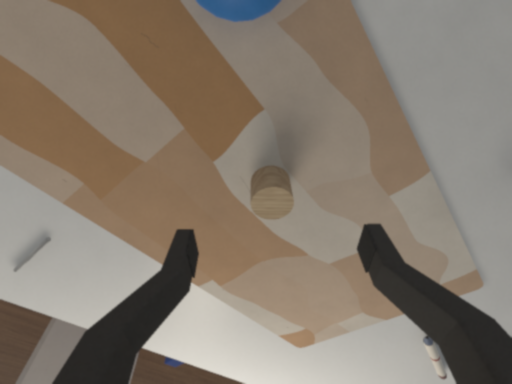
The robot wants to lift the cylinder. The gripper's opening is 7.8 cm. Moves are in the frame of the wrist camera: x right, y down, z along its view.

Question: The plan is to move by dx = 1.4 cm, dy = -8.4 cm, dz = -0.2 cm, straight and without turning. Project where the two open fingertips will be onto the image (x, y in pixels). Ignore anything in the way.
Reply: (225, 63) and (391, 58)

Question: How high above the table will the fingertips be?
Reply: 1.0 cm

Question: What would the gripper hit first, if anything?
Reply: Nothing
